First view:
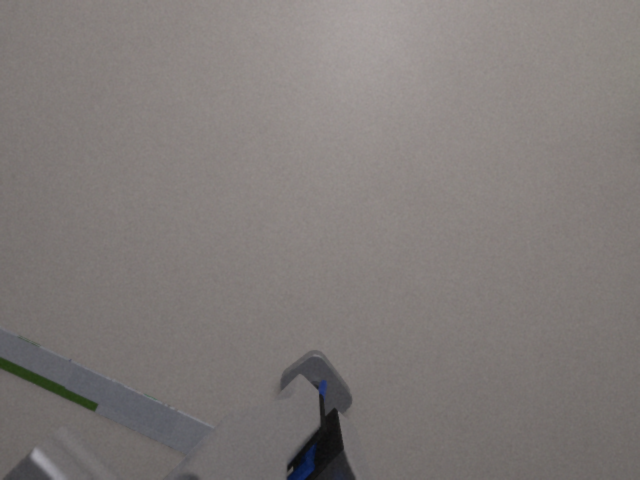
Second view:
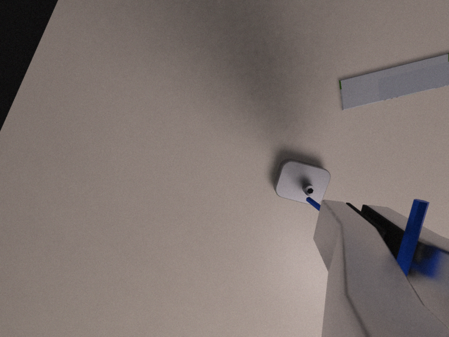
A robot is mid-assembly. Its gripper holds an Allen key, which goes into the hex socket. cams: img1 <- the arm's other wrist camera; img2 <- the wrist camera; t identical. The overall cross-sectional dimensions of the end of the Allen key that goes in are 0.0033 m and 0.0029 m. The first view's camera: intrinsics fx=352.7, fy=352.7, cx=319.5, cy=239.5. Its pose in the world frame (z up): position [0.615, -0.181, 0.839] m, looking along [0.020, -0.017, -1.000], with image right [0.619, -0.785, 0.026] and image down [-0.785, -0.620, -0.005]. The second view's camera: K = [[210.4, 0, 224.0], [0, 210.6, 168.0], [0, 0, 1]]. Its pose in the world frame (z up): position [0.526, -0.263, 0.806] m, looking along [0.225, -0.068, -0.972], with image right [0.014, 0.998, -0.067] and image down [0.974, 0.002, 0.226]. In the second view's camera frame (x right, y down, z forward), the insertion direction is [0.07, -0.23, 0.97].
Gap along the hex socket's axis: 1.7 mm
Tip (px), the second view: [308, 199]
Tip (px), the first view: [323, 383]
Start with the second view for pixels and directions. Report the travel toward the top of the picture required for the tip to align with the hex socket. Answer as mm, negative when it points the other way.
4.5
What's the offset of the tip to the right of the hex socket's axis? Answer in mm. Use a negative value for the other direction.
-1.2
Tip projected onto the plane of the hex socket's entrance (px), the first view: [323, 381]
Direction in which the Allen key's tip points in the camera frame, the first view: [0.08, 0.06, 0.99]
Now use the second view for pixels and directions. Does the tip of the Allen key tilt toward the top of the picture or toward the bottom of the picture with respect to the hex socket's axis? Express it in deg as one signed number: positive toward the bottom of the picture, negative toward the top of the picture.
2
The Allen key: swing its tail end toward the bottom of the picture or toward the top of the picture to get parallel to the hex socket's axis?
Down
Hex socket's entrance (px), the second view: [310, 190]
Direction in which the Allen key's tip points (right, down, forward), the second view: [-0.05, -0.20, 0.98]
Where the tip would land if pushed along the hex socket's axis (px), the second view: [307, 198]
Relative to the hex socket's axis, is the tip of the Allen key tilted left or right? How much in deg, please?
Left, 7°
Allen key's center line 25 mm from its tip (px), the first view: [318, 407]
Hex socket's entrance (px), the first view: [314, 388]
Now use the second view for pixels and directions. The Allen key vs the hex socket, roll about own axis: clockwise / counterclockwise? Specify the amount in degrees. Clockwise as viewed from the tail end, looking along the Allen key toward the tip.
Hard to tell from this view: probably between 17° clockwise and 13° counterclockwise. A closer look or another angle would help.
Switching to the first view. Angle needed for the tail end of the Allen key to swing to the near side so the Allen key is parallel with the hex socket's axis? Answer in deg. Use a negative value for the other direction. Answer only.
-3
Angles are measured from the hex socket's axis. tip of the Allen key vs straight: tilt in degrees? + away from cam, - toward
+3°
